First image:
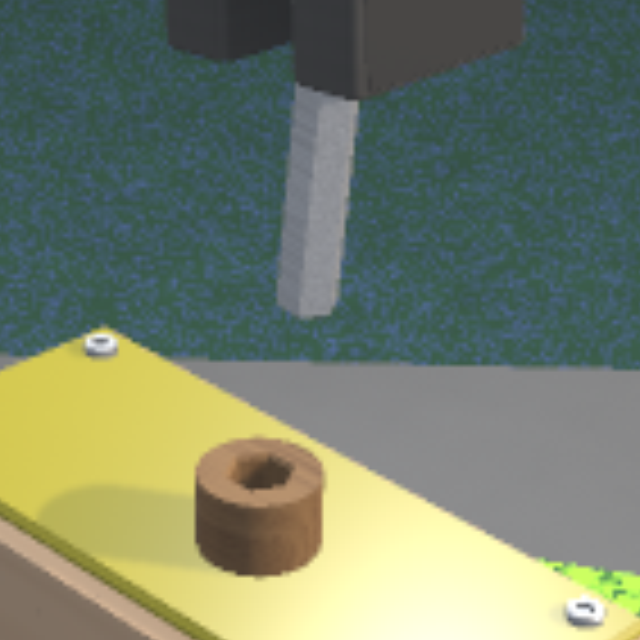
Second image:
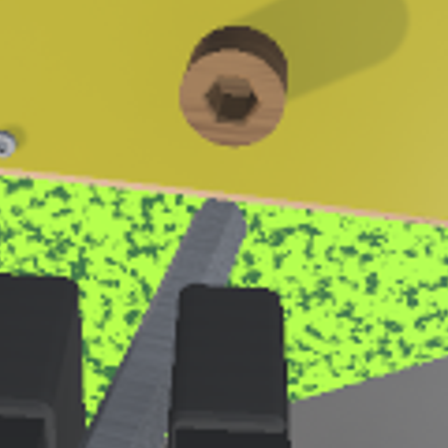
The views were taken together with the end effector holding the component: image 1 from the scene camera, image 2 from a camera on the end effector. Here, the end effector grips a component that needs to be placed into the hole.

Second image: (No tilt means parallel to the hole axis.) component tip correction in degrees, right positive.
-6

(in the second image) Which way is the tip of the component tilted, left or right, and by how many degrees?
Right, 6 degrees

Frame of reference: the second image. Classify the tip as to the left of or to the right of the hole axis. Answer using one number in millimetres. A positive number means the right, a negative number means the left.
2.1

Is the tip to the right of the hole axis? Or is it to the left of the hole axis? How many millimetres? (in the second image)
Right, 2.1 mm

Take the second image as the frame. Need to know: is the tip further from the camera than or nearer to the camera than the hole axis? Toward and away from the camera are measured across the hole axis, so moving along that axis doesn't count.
Further

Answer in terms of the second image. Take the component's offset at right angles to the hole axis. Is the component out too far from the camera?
Yes
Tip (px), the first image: [306, 304]
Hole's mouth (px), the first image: [260, 471]
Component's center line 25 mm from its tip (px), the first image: [325, 111]
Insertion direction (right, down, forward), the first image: [-0.08, 0.85, 0.53]
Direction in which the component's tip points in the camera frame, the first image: [-0.15, 0.79, 0.60]
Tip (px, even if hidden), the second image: [221, 219]
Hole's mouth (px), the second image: [231, 99]
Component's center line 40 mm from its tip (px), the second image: [128, 427]
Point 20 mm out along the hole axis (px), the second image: [215, 168]
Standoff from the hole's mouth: 18.6 mm
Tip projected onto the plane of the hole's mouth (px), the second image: [235, 151]
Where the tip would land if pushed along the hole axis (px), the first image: [302, 442]

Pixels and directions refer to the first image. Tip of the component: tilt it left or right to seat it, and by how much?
Right by 3°
